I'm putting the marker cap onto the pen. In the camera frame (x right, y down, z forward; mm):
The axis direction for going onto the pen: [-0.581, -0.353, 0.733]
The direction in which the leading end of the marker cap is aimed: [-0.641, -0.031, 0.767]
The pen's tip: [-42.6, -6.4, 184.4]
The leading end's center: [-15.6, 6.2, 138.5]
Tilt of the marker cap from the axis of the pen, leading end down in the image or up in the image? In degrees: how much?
18° down

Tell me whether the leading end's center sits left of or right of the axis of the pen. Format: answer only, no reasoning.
left

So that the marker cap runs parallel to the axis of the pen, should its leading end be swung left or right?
right

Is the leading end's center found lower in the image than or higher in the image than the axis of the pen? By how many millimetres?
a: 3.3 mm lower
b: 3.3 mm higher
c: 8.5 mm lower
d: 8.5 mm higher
d
